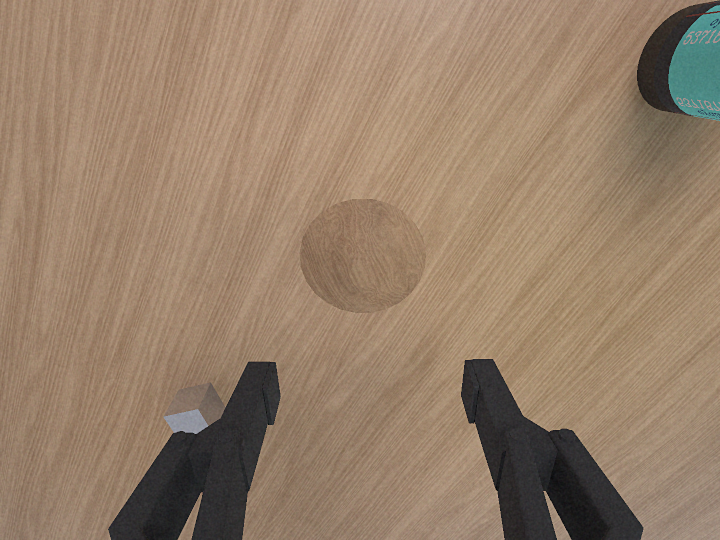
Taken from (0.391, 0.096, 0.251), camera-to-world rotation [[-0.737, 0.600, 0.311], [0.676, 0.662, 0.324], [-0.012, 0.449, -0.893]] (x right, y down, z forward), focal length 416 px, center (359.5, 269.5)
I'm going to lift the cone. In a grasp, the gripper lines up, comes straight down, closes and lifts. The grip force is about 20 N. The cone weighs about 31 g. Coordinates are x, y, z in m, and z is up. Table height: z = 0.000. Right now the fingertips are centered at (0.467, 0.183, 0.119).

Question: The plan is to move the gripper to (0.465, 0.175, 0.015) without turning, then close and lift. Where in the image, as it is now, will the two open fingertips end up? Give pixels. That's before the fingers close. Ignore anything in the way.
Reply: (302, 255) and (422, 253)

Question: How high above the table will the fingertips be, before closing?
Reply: 0.015 m

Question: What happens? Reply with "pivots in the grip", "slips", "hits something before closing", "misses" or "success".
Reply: slips

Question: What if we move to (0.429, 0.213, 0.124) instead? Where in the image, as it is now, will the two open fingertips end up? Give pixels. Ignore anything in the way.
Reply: (398, 382) and (591, 380)

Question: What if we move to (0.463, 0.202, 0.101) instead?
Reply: (322, 371) and (486, 370)

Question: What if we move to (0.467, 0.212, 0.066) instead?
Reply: (335, 343) and (473, 341)

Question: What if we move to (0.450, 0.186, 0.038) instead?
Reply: (328, 270) and (459, 268)
